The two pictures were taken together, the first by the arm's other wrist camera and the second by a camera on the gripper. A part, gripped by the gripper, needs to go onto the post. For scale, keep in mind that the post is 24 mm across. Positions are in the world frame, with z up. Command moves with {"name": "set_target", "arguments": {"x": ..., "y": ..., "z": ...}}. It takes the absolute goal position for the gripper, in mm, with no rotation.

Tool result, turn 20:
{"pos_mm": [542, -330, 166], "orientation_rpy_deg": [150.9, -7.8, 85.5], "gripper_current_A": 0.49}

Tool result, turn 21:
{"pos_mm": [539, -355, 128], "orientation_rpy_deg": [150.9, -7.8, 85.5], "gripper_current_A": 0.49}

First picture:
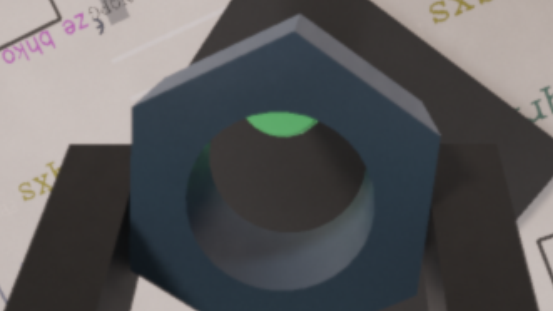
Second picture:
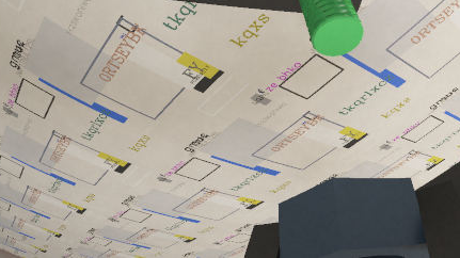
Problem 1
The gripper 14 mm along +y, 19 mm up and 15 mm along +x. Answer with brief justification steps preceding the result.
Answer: Now at [539, -355, 128]
Move by [15, 14, 19]
x: 539 + 15 = 554
y: -355 + 14 = -341
z: 128 + 19 = 147
So: {"name": "set_target", "arguments": {"x": 554, "y": -341, "z": 147}}

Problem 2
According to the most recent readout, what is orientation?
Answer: [150.9, -7.8, 85.5]

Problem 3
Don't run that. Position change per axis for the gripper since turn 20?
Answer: [-3, -25, -38]
